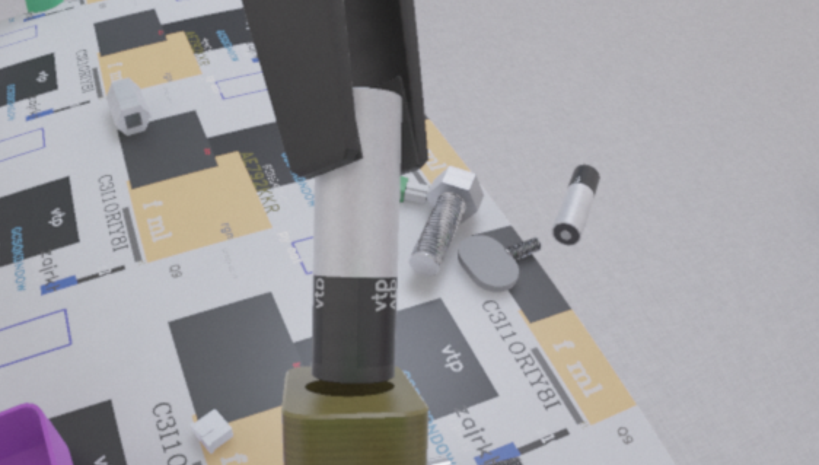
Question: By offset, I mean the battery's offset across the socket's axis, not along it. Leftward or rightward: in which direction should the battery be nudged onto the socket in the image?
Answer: Leftward
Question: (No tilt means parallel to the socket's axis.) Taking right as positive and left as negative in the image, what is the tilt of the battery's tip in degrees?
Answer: -2°
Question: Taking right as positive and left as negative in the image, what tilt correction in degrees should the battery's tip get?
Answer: 2°
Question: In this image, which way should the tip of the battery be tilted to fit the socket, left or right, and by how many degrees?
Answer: Right, 2 degrees
